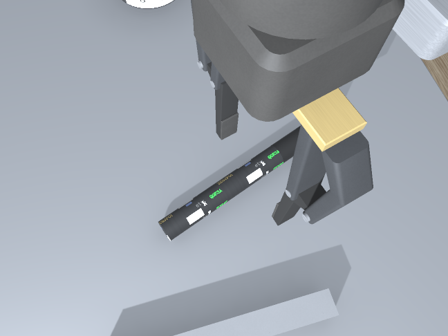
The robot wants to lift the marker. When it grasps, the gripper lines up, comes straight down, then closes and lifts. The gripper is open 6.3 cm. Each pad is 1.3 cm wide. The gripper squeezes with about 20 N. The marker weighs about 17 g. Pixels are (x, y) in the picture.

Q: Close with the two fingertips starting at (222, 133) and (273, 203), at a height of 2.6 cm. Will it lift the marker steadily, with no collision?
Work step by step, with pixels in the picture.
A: Way in: clear.
Between the pads: nothing. They close 1.0 cm short of it.
Answer: No.
